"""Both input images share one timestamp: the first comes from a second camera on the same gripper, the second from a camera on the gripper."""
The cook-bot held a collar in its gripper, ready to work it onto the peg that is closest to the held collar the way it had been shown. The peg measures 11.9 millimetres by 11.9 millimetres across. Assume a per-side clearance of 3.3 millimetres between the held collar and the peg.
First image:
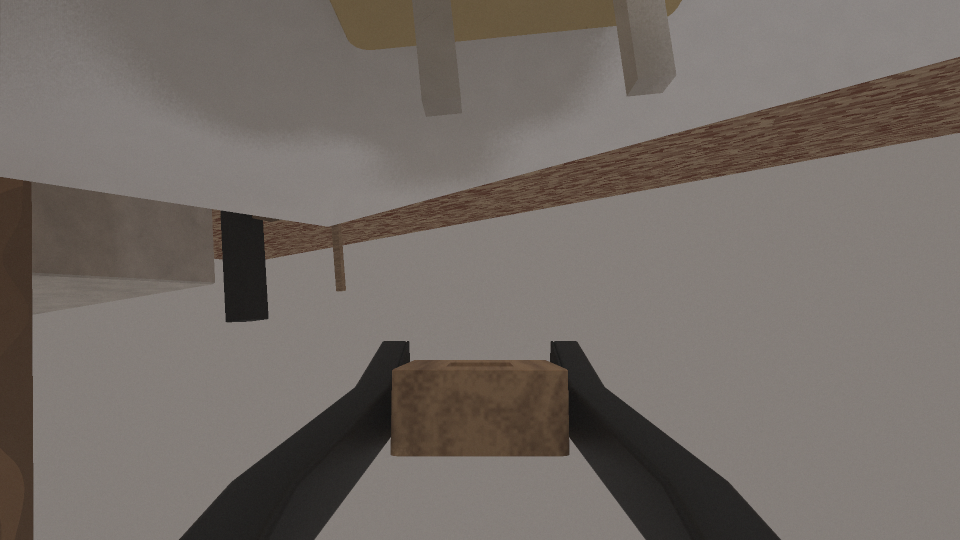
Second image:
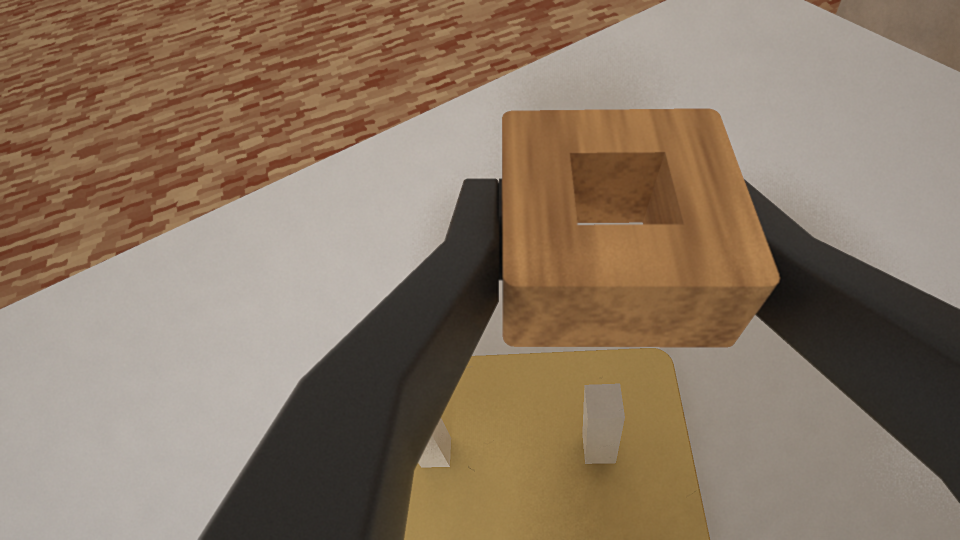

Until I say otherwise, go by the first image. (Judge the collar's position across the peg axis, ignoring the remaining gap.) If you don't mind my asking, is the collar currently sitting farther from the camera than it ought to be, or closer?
closer
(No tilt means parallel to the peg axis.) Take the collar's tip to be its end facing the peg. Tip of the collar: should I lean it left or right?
Left.
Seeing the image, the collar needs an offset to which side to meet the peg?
The left
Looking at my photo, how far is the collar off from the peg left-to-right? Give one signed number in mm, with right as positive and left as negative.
+3.3 mm
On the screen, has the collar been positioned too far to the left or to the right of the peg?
It has been positioned too far to the right.
